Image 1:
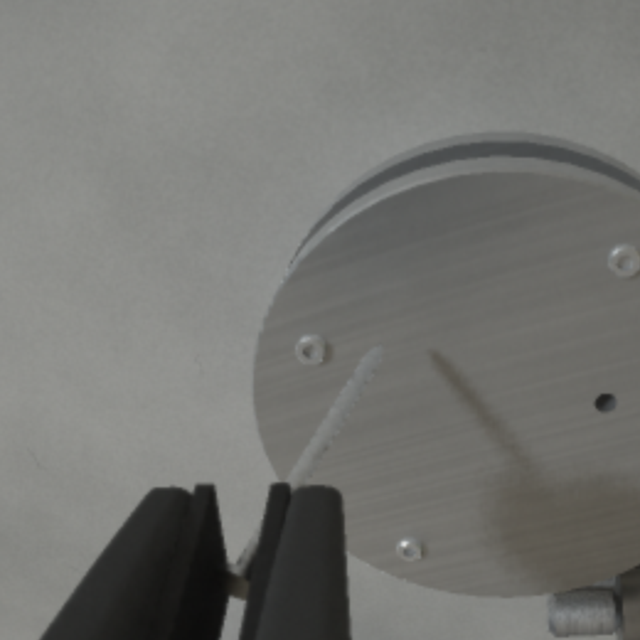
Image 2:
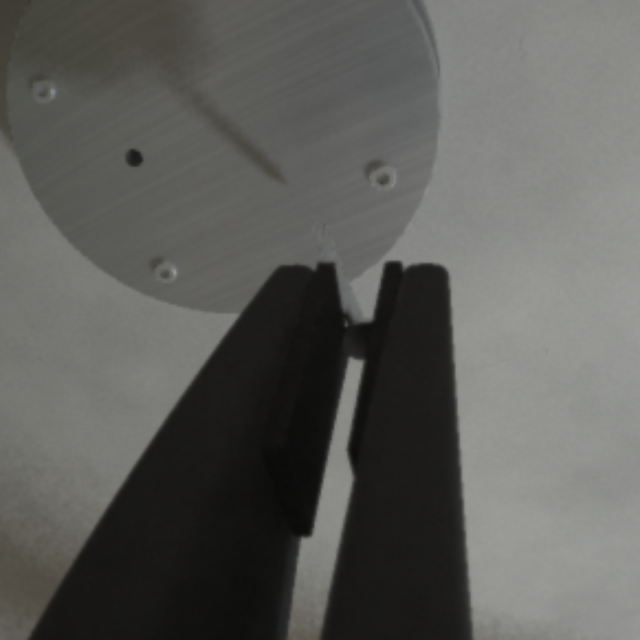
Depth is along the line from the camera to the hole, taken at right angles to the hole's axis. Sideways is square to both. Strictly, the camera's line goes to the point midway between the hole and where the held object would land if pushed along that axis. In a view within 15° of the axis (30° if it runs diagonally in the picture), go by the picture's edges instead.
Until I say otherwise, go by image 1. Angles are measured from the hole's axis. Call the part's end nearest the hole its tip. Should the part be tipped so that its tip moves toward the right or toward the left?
Its tip should move toward the left.
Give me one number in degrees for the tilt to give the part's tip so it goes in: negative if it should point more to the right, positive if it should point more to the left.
+17°
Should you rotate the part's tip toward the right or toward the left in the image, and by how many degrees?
Toward the left, 17°
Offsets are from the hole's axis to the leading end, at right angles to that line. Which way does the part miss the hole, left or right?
left
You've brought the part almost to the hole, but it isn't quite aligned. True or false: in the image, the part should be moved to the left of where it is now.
False
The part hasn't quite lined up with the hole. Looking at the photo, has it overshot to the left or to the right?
It has overshot to the left.
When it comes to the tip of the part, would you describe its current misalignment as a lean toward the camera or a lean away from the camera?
Toward
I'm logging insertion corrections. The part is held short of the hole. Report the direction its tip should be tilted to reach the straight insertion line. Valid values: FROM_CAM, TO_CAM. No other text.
FROM_CAM
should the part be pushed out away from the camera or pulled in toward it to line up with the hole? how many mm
pushed out away from the camera, 13.9 mm
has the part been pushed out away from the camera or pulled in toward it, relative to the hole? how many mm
pulled in toward the camera, 13.9 mm
